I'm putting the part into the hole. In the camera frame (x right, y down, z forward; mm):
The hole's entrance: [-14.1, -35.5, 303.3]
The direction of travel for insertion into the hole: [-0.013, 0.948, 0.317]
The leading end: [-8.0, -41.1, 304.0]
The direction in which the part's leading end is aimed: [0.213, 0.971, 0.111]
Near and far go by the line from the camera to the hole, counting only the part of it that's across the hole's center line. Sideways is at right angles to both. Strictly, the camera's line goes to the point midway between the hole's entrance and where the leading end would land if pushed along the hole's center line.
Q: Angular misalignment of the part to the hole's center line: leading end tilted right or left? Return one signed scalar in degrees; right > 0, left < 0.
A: 13
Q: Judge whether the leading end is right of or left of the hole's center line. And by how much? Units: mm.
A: Right, 6 mm
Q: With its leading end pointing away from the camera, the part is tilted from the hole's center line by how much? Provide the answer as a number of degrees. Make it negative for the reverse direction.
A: -12
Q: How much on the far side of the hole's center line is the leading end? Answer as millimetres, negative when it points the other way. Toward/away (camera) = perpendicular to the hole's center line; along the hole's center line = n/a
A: 2
